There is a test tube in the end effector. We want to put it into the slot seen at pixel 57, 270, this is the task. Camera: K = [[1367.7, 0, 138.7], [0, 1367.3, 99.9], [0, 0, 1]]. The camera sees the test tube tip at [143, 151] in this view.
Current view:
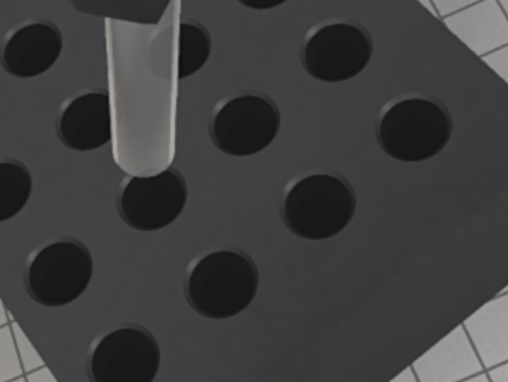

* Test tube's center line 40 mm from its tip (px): [142, 30]
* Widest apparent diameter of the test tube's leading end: 56 px
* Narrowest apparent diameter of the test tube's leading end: 50 px
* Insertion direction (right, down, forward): [0.29, 0.45, 0.85]
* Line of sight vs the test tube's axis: 25.9°
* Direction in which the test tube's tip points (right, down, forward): [0.01, 0.47, 0.88]
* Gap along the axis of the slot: 35.4 mm
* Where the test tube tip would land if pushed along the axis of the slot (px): [196, 227]
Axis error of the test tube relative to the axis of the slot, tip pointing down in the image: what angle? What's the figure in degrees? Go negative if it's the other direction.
0.1
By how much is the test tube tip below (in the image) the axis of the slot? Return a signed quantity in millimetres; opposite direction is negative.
-5.6
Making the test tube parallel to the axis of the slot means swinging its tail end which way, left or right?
Left
